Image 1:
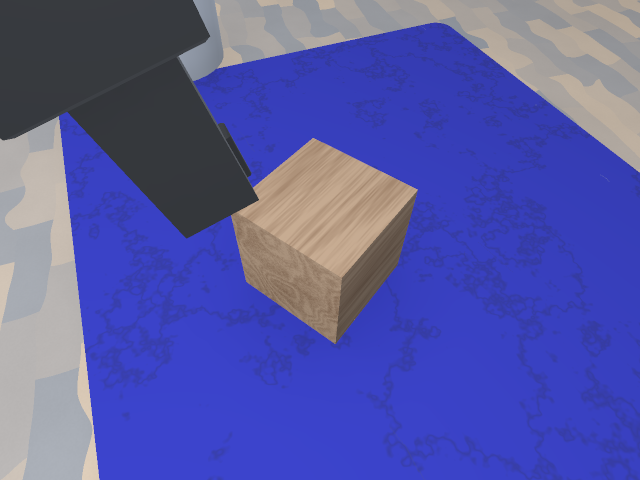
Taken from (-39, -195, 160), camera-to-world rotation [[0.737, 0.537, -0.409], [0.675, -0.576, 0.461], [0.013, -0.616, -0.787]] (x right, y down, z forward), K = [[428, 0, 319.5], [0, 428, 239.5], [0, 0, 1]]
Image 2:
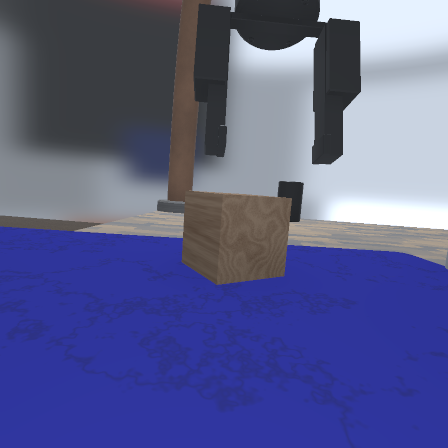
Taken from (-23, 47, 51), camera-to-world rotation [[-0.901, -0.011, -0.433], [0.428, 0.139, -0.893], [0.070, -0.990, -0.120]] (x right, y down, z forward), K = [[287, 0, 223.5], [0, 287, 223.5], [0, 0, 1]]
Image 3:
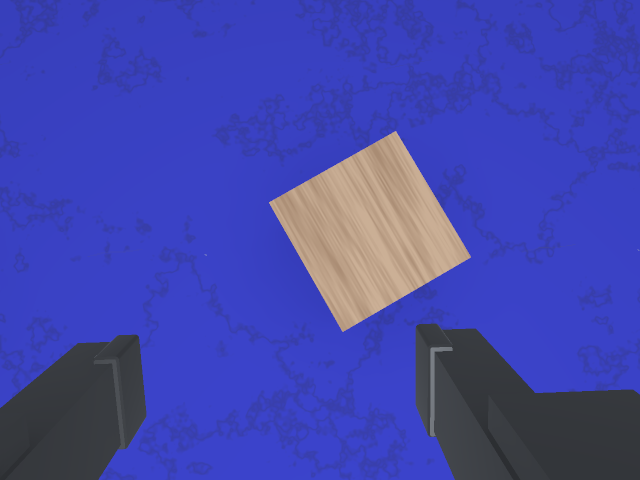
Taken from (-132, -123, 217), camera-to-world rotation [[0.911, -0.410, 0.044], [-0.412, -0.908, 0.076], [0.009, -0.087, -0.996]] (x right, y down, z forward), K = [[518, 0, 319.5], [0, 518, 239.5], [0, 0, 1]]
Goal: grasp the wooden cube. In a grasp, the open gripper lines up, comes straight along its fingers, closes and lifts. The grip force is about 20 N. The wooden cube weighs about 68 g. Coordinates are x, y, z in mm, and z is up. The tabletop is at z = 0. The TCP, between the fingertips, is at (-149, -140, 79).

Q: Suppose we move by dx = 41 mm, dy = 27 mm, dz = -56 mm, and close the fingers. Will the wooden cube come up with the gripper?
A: Yes.

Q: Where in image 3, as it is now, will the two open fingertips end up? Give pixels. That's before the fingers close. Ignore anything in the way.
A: (267, 238) and (455, 231)

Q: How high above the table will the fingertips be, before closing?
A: 22 mm

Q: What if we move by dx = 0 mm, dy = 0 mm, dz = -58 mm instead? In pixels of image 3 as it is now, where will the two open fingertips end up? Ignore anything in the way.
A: (195, 348) and (386, 341)
